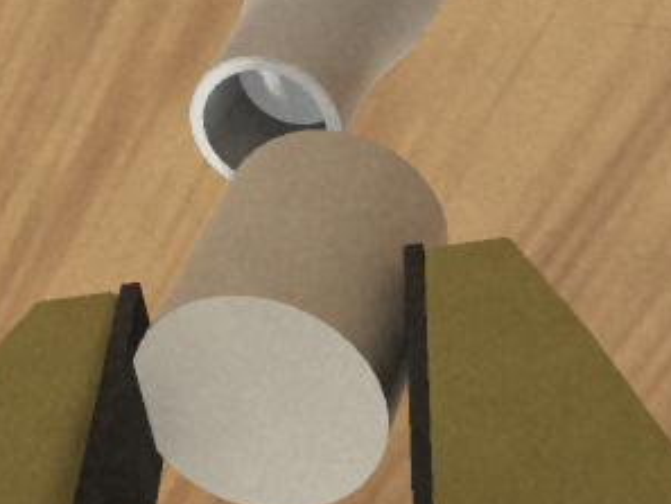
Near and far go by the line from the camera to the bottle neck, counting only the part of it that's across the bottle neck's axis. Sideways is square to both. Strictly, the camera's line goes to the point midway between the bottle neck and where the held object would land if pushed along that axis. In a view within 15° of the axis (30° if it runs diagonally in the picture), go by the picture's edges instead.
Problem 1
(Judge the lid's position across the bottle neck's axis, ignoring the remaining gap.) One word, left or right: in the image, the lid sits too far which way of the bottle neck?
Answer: right
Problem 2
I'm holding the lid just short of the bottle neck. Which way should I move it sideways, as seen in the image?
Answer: Left.
